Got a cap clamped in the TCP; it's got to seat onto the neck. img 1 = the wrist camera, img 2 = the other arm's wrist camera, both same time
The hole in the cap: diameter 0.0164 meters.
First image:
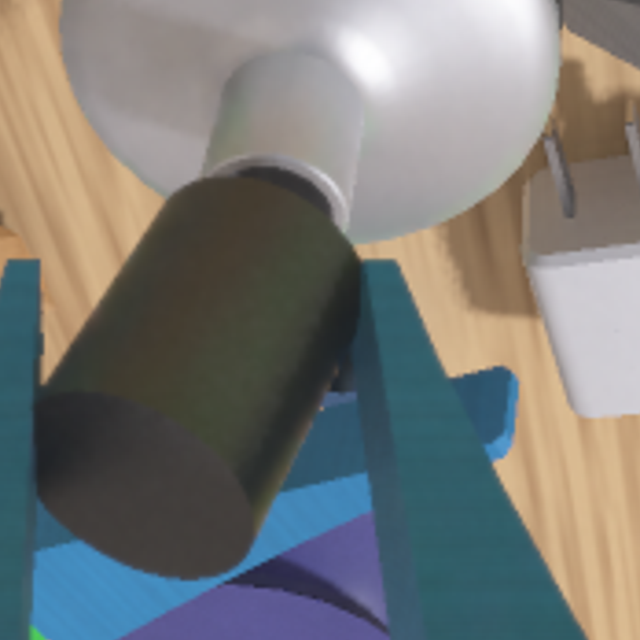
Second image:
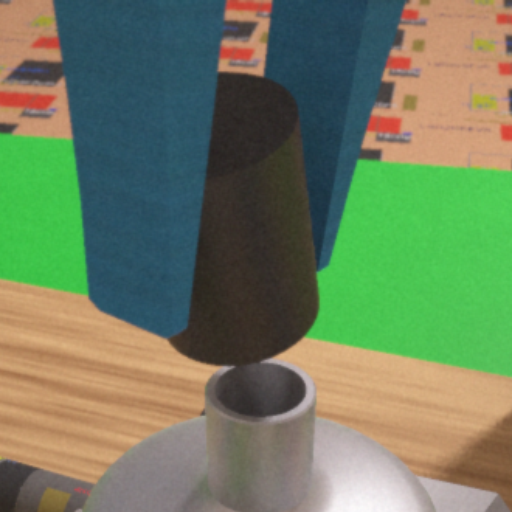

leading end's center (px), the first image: (259, 266)
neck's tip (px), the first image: (270, 214)
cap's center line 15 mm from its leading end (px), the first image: (194, 380)
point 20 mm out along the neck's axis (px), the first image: (238, 368)
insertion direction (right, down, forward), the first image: [0.21, -0.65, 0.73]
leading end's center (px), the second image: (239, 310)
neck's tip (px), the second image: (260, 388)
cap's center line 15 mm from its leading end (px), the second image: (221, 215)
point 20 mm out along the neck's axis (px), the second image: (262, 255)
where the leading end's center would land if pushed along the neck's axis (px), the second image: (240, 378)
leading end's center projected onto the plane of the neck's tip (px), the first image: (275, 187)
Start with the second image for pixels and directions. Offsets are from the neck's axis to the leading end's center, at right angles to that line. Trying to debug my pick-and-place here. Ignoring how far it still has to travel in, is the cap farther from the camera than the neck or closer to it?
Farther
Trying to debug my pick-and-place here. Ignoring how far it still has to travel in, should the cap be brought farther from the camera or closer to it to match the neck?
Closer
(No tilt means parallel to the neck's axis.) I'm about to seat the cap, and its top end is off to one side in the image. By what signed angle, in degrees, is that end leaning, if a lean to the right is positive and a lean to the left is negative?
-8°
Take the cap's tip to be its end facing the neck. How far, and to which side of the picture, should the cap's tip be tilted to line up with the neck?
8° to the left
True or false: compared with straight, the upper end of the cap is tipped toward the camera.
True
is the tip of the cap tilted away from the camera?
yes
